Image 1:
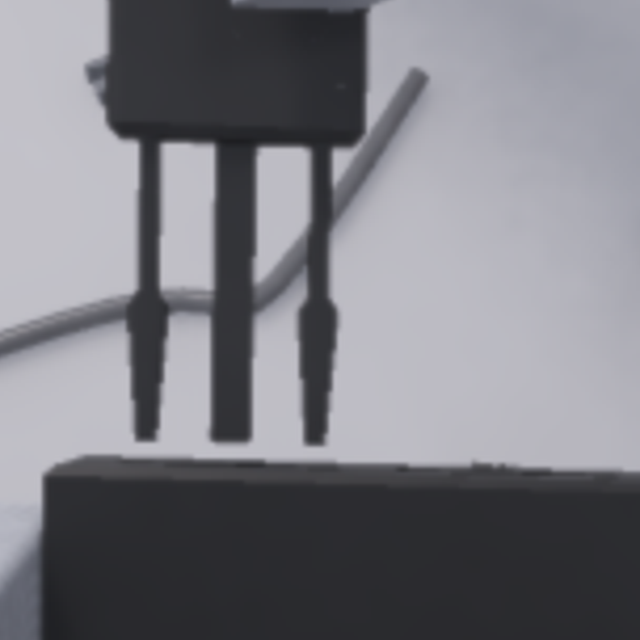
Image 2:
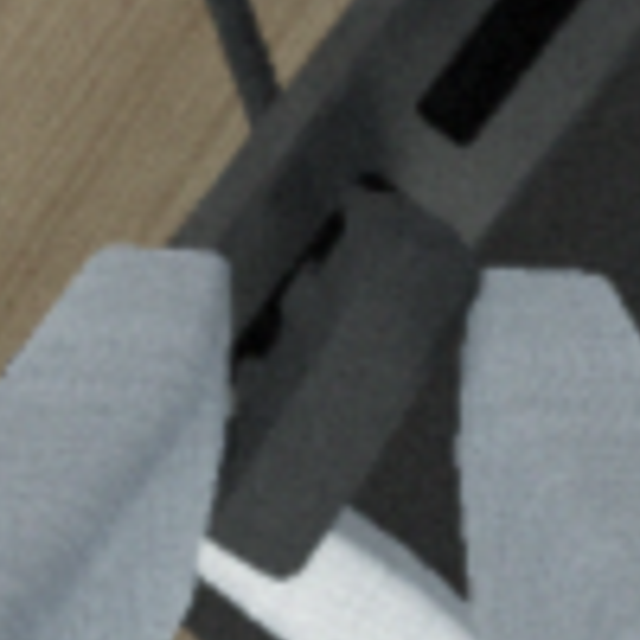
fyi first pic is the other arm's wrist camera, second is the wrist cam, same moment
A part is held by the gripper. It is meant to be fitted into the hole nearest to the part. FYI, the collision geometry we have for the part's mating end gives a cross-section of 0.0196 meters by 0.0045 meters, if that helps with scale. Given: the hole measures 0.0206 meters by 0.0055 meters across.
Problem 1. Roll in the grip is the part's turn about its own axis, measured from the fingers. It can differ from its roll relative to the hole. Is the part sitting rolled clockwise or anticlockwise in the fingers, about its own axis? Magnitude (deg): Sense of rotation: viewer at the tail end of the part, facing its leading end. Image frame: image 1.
clockwise, 29°
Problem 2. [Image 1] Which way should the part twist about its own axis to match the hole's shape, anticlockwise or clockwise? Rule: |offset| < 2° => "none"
clockwise
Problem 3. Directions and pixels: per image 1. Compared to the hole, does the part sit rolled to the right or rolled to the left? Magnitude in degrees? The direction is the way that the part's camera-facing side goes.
right, 5°
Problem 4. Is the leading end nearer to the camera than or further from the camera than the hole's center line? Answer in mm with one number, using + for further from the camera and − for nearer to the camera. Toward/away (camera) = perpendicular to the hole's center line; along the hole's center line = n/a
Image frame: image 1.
-0.1
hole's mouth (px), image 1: (229, 464)
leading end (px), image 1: (230, 443)
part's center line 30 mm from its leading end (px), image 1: (237, 117)
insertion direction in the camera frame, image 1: [-0.03, 1.00, 0.09]
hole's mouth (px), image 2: (316, 289)
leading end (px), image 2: (319, 292)
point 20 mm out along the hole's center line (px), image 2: (324, 331)
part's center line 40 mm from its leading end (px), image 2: (338, 389)
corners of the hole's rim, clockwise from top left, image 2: (368, 165), (423, 207), (265, 412), (210, 371)
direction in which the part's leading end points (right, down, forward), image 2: [-0.03, -0.14, 0.99]
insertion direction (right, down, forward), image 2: [-0.03, -0.14, 0.99]
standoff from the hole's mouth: 1.9 mm
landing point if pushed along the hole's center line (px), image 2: (318, 289)
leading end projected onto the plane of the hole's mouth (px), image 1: (230, 464)
